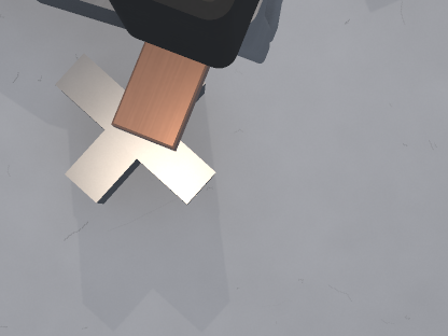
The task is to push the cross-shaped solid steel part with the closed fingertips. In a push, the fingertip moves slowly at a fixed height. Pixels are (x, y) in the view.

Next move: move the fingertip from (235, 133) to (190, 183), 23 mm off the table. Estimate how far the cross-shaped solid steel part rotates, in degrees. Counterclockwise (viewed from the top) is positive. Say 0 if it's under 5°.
-26
